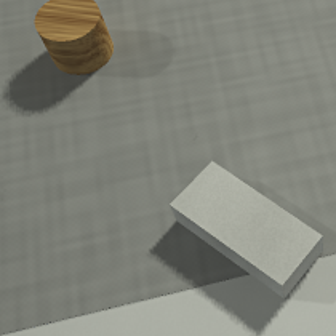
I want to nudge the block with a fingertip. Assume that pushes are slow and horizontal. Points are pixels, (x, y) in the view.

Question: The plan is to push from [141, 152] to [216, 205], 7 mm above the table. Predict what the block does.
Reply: It slides along with almost no turn.
